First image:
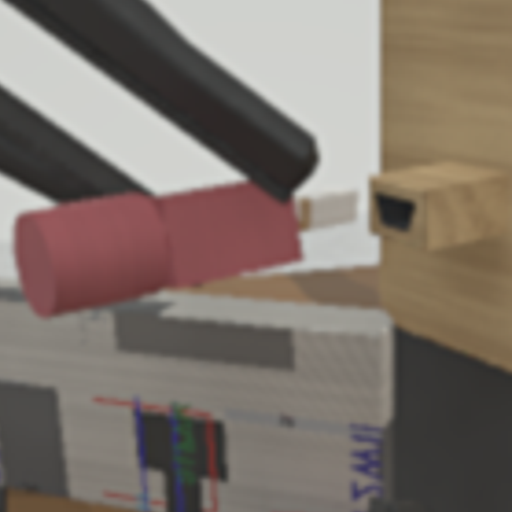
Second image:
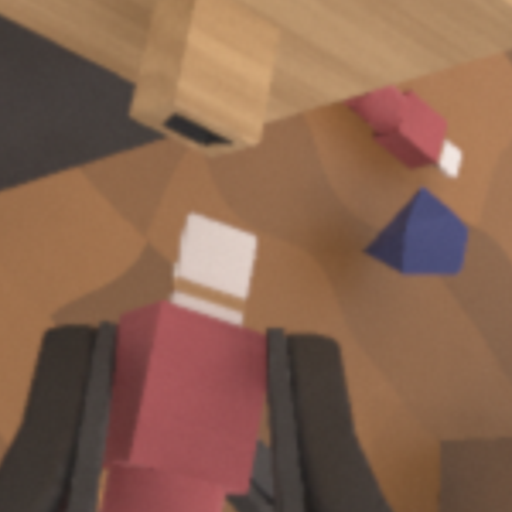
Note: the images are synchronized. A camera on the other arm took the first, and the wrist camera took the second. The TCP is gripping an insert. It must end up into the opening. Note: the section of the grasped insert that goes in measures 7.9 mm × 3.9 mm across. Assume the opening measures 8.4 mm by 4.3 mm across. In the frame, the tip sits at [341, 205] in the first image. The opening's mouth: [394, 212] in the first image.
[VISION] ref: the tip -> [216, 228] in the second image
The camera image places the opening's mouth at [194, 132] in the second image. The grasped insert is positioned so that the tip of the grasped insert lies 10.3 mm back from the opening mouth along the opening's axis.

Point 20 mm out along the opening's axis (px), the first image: [260, 239]
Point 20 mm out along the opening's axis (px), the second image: [158, 314]
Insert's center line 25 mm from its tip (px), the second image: [168, 470]
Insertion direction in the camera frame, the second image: [0.16, -0.91, 0.37]
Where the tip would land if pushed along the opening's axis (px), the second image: [233, 137]
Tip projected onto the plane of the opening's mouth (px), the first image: [409, 192]
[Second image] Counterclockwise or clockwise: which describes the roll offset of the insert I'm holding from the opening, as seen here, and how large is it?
Counterclockwise, 11°.
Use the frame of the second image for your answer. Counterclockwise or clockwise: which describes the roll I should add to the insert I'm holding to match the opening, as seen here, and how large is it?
Clockwise, 11°.
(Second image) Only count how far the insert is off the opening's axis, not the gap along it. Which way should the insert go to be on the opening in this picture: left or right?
left
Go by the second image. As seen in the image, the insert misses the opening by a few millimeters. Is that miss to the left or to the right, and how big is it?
To the right, 4.1 mm
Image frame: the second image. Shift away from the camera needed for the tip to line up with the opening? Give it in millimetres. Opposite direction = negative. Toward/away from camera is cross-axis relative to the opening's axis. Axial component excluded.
0.7
